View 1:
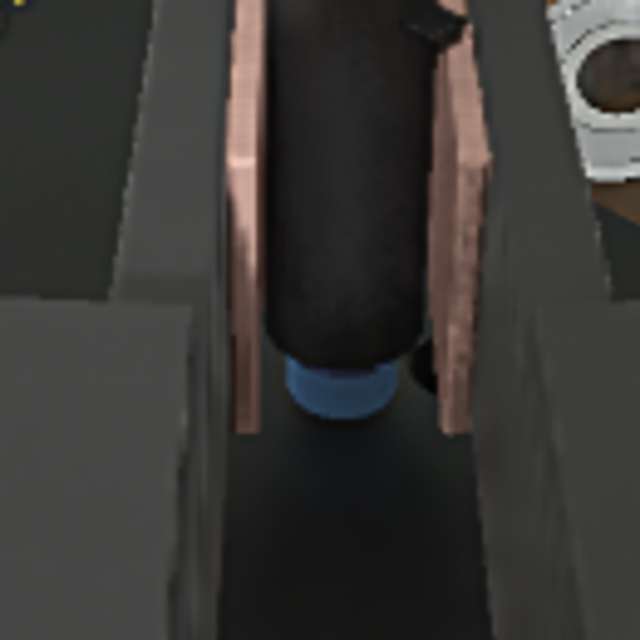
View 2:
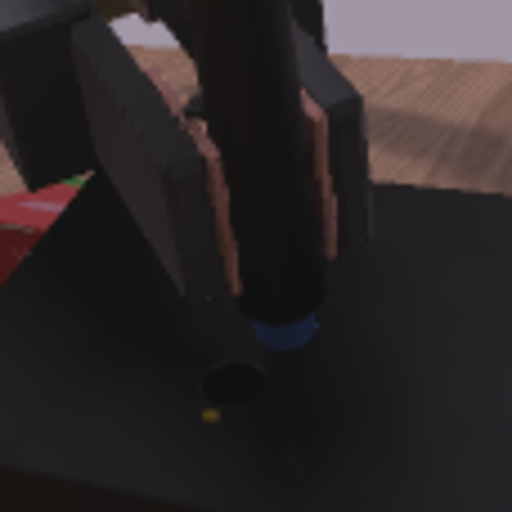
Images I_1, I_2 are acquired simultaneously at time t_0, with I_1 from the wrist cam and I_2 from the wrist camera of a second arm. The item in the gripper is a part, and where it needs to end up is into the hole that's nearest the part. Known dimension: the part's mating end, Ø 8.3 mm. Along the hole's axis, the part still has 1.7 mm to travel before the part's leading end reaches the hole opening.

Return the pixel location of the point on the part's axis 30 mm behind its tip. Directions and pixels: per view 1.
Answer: [350, 65]

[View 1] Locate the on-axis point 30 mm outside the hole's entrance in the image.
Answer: [482, 65]

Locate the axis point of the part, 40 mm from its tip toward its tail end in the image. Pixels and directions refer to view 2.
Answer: [250, 87]

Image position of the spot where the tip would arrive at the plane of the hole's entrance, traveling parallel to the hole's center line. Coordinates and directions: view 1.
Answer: [342, 400]

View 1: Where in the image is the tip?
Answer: [342, 385]

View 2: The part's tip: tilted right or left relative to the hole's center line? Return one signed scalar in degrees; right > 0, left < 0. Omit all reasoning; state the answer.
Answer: 0

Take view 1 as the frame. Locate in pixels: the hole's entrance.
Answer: [466, 360]

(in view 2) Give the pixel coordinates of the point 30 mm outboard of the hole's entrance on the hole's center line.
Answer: [197, 197]

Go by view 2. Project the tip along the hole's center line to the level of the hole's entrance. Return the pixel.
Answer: [287, 339]

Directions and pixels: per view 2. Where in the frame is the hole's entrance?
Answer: [233, 381]

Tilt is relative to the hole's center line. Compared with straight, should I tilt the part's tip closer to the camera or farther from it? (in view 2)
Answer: Closer to the camera.

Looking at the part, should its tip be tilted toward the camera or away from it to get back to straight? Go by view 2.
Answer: toward

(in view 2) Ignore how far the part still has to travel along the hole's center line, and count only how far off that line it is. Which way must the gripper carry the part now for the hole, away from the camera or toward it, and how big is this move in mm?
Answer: Toward the camera, 7 mm.

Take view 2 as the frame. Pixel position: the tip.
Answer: [285, 330]

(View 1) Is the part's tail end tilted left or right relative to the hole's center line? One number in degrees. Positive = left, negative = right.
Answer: -1
